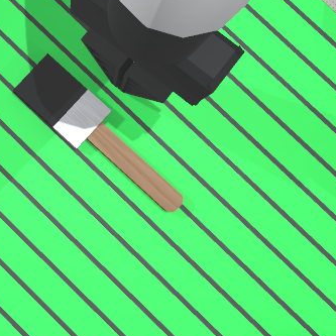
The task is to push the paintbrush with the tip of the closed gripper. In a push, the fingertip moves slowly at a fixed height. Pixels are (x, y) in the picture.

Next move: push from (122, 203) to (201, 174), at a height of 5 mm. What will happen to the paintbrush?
It slides, and turns counterclockwise by about 25° (seen from above).
